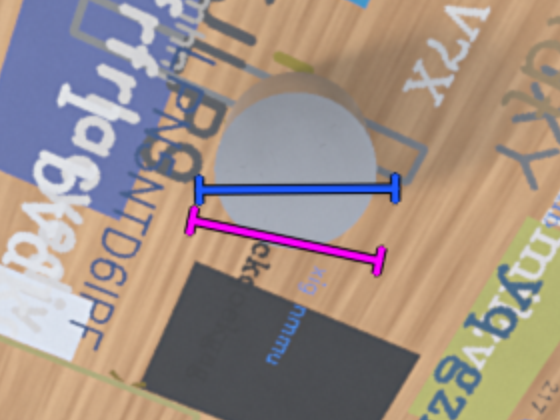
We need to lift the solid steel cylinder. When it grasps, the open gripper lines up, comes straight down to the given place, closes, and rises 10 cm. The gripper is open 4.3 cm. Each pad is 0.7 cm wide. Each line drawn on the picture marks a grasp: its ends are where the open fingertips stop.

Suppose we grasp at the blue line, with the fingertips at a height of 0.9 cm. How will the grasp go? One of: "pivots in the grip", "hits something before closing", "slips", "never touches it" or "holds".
holds
